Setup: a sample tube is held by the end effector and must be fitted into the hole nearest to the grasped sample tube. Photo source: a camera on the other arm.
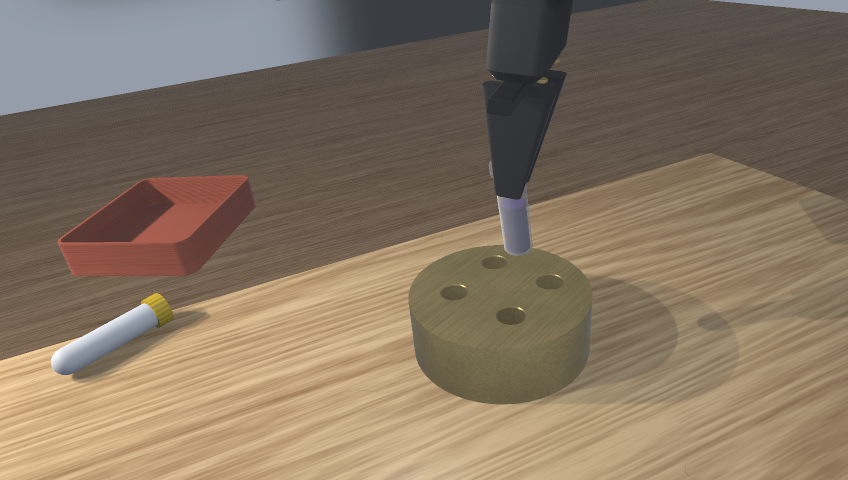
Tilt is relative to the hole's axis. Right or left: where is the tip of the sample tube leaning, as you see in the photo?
right
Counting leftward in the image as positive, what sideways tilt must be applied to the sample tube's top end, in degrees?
-5°
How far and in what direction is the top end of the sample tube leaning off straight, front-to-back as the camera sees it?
6° toward the camera
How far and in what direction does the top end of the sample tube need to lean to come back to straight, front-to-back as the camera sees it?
6° away from the camera
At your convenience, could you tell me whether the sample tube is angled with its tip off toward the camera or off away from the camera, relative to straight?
Away
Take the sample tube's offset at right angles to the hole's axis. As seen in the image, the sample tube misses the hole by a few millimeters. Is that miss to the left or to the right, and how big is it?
To the right, 4.9 mm
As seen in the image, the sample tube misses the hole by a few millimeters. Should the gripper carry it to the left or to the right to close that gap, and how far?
To the left, 4.9 mm
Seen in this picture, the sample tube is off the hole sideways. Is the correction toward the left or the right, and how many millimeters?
Toward the left, 4.9 mm
